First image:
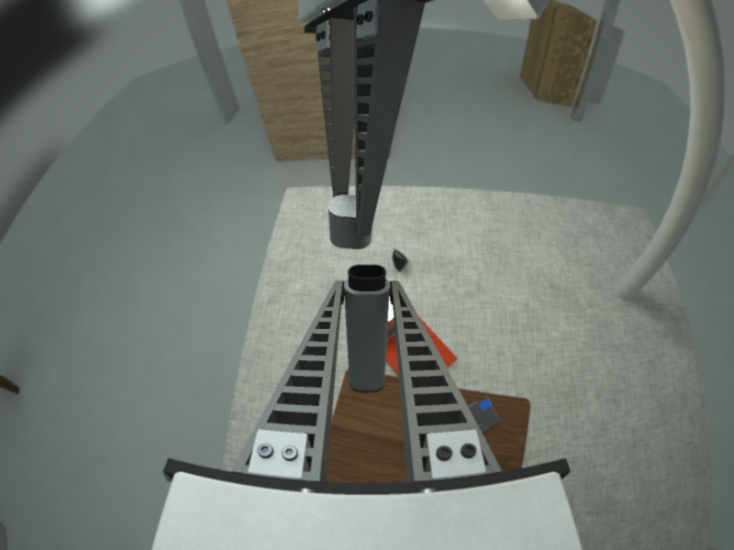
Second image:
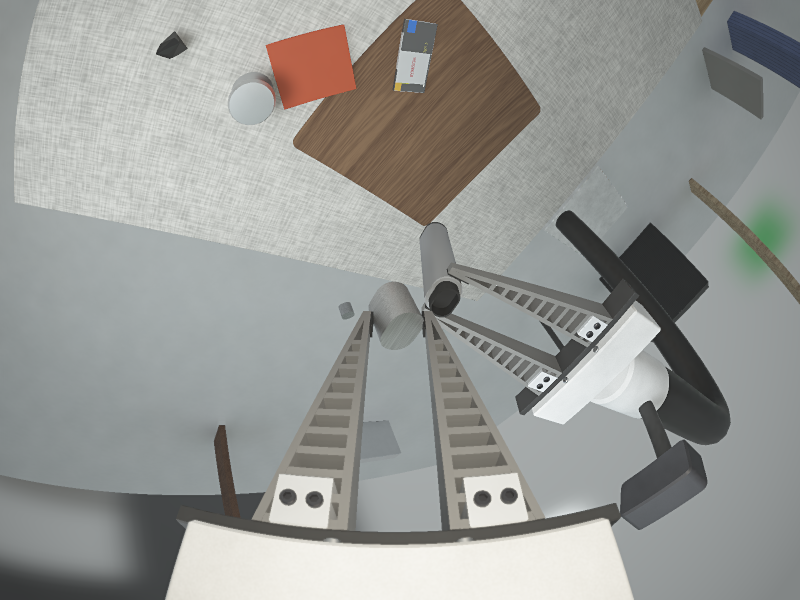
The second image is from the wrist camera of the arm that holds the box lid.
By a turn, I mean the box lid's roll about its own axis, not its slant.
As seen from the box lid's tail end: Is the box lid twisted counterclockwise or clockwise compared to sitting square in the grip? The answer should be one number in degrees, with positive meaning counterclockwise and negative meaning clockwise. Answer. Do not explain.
-31
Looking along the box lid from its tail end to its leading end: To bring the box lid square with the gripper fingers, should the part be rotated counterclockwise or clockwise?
Counterclockwise
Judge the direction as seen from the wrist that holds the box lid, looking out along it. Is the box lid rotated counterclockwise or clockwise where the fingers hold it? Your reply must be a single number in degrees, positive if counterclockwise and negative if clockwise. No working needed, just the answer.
-31
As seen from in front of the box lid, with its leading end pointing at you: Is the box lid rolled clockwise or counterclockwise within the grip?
Counterclockwise
